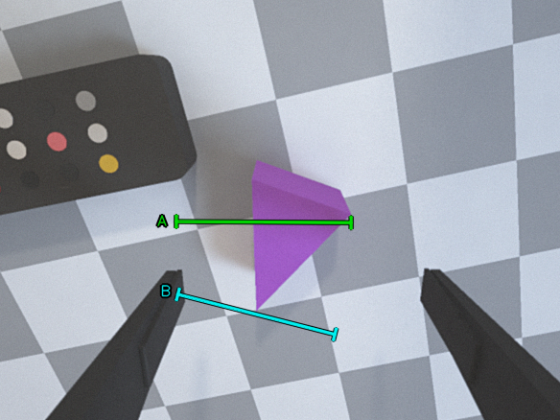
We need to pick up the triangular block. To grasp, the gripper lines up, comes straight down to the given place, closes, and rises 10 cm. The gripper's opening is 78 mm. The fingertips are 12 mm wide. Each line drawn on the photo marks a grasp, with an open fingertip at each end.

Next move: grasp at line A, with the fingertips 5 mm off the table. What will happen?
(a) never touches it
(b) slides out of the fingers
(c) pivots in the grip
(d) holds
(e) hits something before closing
d
